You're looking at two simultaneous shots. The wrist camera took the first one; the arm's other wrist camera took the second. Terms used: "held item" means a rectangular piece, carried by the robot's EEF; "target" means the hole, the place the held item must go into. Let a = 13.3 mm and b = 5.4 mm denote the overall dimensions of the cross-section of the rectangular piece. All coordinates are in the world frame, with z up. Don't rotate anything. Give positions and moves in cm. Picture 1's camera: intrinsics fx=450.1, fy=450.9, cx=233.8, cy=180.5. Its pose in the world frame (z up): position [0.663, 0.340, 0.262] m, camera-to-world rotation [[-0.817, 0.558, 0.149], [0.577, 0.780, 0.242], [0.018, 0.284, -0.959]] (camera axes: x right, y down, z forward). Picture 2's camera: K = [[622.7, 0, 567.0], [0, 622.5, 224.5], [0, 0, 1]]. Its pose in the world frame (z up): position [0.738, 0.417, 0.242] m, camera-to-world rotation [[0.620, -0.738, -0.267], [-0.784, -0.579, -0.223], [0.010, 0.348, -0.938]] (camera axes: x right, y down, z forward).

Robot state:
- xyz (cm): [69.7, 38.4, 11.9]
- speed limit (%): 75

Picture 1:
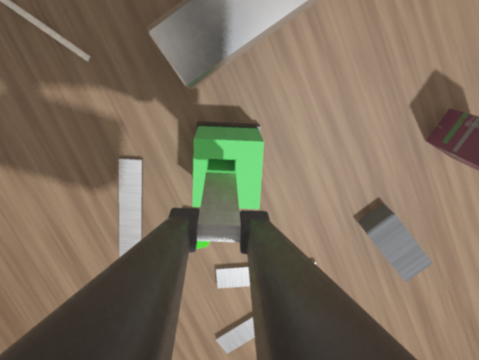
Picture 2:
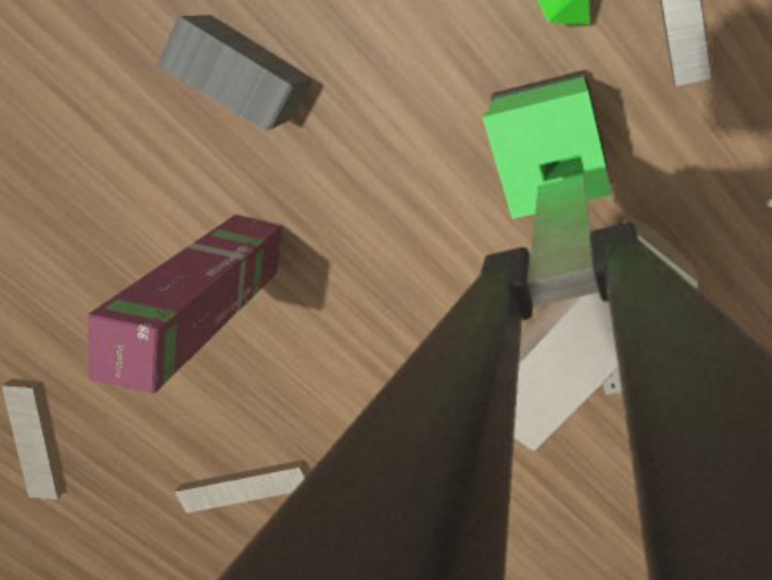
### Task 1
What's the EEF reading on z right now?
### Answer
11.9

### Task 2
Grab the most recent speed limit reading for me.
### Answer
75%
